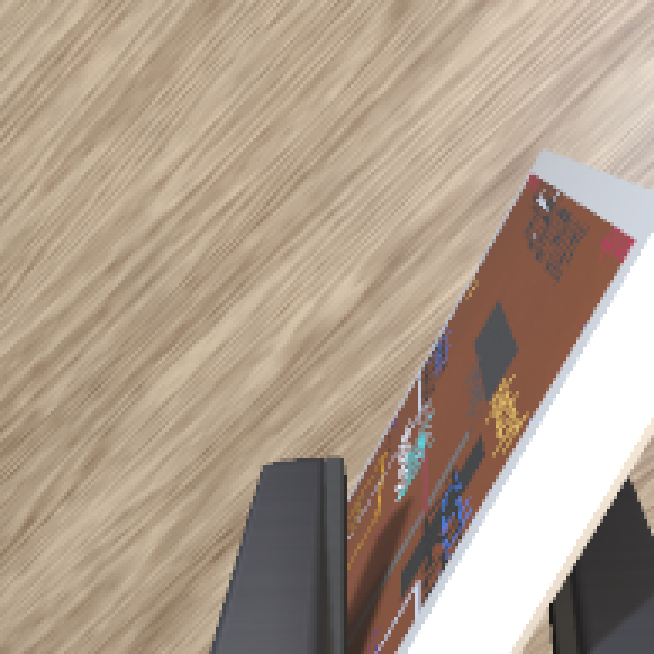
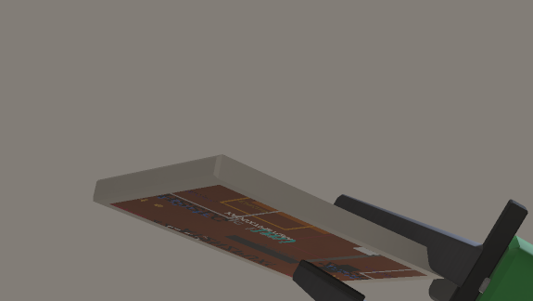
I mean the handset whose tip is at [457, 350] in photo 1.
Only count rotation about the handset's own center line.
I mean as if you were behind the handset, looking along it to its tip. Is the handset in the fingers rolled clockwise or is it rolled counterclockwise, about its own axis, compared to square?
Clockwise

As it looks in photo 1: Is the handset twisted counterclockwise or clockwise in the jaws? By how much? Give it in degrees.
Clockwise, 31 deg
